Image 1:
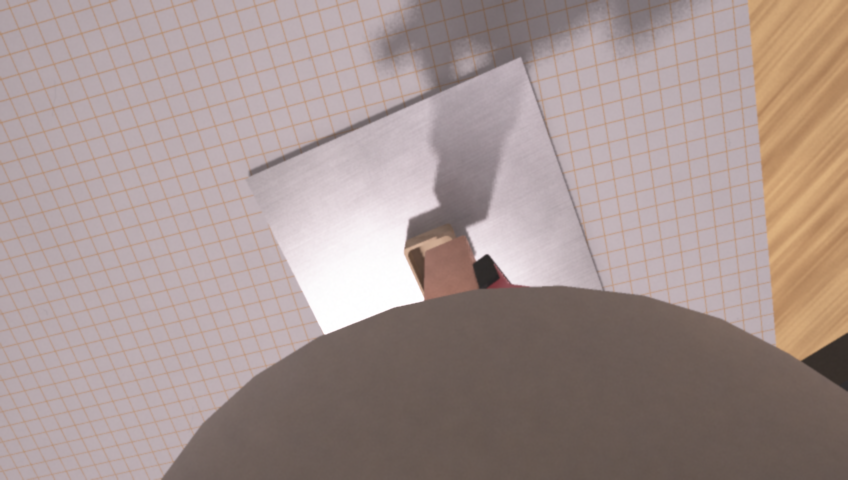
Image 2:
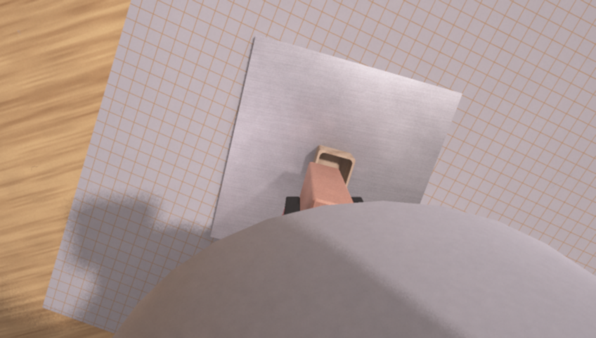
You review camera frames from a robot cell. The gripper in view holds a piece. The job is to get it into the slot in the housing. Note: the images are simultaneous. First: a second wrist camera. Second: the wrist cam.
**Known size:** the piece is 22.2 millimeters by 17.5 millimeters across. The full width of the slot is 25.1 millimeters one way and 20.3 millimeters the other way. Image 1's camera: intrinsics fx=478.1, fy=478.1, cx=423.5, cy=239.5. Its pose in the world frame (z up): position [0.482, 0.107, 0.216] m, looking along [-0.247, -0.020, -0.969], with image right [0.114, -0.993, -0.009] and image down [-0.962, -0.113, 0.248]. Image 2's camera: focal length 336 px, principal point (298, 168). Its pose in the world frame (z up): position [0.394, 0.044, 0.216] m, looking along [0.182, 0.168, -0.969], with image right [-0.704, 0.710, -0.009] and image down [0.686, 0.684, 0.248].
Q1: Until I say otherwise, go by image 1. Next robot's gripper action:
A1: Shift the piece 6.6 mm left and 4.6 mm to the far side. Then guide it straight in.
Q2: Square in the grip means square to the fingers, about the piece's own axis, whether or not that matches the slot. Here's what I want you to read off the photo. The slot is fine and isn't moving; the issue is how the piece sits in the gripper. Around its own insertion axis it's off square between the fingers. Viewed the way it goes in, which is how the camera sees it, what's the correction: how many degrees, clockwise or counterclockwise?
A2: 14 degrees counterclockwise
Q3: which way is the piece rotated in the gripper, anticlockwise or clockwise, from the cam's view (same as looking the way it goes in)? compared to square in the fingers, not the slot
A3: clockwise
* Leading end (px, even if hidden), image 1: (455, 267)
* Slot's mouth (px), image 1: (439, 269)
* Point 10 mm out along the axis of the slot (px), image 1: (439, 276)
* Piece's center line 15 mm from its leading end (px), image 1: (457, 279)
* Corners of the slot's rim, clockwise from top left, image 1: (405, 251), (450, 233), (471, 285), (428, 302)
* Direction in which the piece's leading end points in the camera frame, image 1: [0.01, -0.25, 0.97]
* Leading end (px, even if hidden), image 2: (319, 183)
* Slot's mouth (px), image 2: (331, 175)
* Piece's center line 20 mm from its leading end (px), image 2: (321, 194)
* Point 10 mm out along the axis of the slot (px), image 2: (332, 180)
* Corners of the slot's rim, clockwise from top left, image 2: (320, 151), (353, 160), (341, 198), (309, 190)
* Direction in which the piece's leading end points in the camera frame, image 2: [0.01, -0.25, 0.97]
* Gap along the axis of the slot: 14.4 mm
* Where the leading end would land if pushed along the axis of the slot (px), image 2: (317, 176)
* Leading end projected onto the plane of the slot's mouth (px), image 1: (453, 257)
